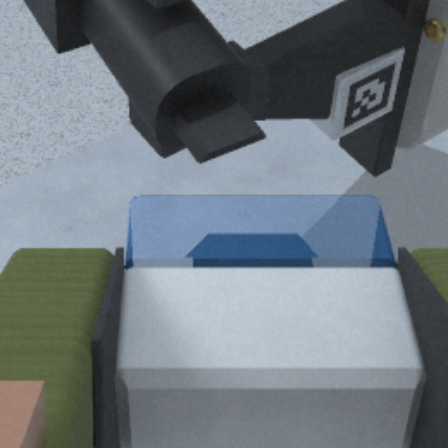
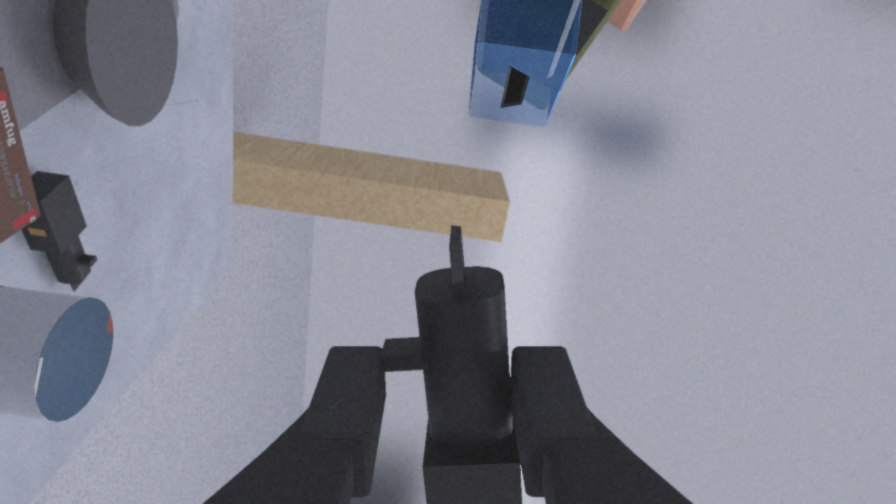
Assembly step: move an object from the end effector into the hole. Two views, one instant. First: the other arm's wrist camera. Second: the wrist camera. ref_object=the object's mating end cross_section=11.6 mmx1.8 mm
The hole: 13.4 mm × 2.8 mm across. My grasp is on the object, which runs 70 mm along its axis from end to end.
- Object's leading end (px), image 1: (234, 146)
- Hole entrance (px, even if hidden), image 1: (252, 245)
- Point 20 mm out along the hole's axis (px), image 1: (244, 138)
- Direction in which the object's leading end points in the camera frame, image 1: [0.49, 0.65, -0.58]
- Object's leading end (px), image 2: (455, 233)
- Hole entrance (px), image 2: (515, 89)
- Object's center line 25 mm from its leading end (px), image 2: (466, 368)
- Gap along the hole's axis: 26.6 mm
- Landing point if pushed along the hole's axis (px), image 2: (477, 87)
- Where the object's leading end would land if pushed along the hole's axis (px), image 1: (243, 286)

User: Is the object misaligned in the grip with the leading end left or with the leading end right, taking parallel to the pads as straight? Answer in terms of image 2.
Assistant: Left

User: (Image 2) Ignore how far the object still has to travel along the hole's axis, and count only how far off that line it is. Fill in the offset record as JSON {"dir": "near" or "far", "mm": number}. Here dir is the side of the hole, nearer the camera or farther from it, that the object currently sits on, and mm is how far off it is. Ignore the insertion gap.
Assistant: {"dir": "far", "mm": 0.7}

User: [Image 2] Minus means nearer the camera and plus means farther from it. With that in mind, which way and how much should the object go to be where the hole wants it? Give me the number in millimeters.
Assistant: -0.7 mm

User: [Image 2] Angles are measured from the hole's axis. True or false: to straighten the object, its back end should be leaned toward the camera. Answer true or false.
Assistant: true

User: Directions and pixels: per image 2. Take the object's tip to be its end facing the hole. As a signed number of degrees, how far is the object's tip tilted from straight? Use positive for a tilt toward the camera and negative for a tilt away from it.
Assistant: +30°

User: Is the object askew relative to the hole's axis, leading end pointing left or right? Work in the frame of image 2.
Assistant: Left

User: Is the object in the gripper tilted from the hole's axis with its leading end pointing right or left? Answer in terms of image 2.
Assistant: Left

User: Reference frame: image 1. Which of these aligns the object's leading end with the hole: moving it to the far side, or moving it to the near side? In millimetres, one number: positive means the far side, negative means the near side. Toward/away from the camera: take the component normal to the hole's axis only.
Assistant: -6.4

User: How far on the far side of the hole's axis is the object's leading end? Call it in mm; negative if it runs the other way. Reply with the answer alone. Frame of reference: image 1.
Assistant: 6.4

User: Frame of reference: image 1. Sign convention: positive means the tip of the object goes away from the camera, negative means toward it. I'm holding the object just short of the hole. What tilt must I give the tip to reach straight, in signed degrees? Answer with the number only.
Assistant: -17

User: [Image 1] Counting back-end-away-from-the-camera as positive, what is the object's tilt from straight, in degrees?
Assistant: -17 degrees
